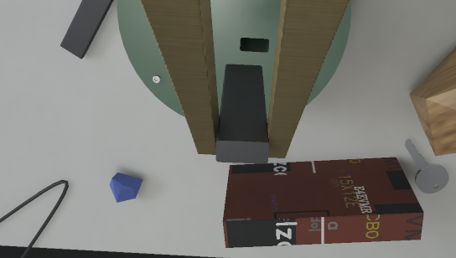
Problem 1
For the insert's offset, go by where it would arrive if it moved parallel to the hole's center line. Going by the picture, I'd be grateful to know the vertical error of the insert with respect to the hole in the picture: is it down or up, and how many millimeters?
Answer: Up, 6.2 mm
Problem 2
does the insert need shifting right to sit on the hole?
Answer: yes
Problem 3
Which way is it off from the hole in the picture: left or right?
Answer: Left
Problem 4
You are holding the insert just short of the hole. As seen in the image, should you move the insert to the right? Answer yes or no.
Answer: Yes
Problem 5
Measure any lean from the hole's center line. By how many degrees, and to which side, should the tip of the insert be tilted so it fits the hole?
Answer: 2° to the right
